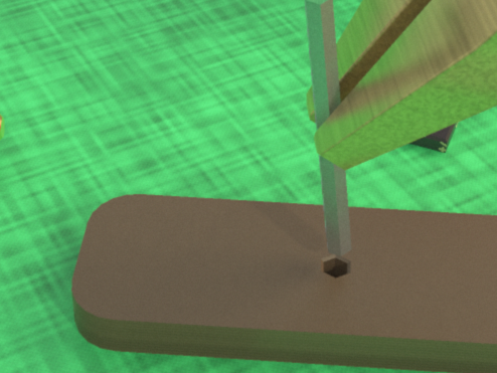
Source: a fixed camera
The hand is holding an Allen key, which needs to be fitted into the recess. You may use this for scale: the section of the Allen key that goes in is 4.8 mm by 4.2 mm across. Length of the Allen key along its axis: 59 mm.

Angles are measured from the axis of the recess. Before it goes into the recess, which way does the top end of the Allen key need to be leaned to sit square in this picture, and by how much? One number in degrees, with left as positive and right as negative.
-7°
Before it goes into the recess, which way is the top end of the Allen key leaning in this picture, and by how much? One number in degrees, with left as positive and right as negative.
7°
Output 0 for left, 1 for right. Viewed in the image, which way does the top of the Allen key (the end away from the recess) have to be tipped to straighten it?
1
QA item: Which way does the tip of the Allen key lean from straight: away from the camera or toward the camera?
The tip leans 2° away from the camera.
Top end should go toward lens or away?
away
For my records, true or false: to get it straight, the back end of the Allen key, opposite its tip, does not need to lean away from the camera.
False
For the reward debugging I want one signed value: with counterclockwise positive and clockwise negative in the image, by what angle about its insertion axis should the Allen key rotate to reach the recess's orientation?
-9°
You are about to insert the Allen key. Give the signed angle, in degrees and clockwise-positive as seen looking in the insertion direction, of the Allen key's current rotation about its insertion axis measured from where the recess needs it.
-9°
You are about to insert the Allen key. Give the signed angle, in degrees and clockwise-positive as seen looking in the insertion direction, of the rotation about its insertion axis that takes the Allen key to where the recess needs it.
+9°
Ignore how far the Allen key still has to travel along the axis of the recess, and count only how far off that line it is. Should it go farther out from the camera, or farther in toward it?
Farther in toward the camera, 0.6 mm.
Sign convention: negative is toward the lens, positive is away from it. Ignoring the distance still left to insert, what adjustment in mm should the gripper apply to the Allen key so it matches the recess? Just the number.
-0.6
